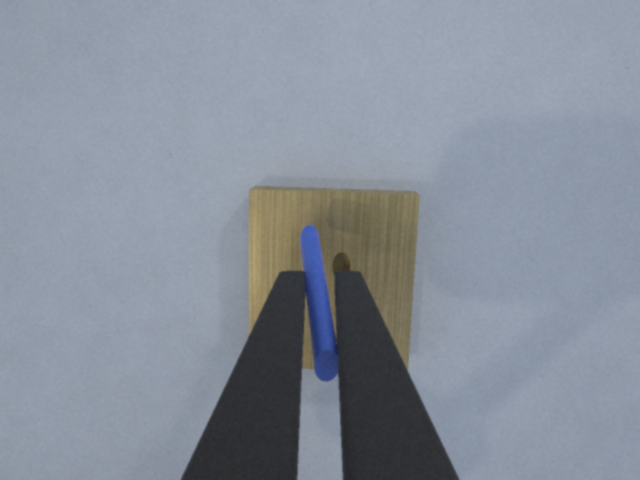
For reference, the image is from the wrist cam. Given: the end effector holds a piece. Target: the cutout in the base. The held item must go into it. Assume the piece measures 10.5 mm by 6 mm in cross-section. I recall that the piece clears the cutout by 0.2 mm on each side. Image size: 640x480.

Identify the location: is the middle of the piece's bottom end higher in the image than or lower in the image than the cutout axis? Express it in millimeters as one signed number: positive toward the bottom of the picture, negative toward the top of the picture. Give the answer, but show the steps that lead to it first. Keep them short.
Tip at [309, 238], cutout at [341, 267]
Gap along the axis ≈ 19.5 mm
Pushed straight in, it lands at [312, 228]
Its miss has a component of 38.8 px toward the top of the picture
Scale that way ≈ 2.73 px/mm
Offset = 38.8 / 2.73 = 14.2 mm
Final answer: -14.2
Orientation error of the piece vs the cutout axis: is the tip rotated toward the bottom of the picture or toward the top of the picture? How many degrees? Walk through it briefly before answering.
Tip at [309, 238]
50 mm back along its center line: [325, 351]
If it were straight, that would be at [295, 282]
The difference has a component of 74.5 px toward the bottom of the picture
At about 4.08 px/mm, that's 74.5 / 4.08 = 18.3 mm
Its rear end leans asin(18.3 / 50) = 21° that way, so its tip points toward the top of the picture
Final answer: up, 21°
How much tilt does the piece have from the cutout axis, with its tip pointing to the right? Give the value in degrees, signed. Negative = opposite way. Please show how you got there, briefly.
Tip at [309, 238]
50 mm back along its center line: [325, 351]
If it were straight, that would be at [295, 282]
The difference has a component of 28.1 px to the right
At about 4.28 px/mm, that's 28.1 / 4.28 = 6.6 mm
Its rear end leans asin(6.6 / 50) = 8° that way, so its tip points to the left
Final answer: -8
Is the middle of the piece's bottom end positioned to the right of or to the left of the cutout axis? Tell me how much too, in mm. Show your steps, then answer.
Tip at [309, 238], cutout at [341, 267]
Gap along the axis ≈ 19.5 mm
Pushed straight in, it lands at [312, 228]
Its miss has a component of 28.4 px to the left
Scale that way ≈ 2.79 px/mm
Offset = 28.4 / 2.79 = 10.2 mm
Final answer: left, 10.2 mm
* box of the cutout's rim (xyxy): [332, 252, 350, 281]
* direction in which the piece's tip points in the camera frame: [-0.09, -0.55, 0.83]
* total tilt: 23°
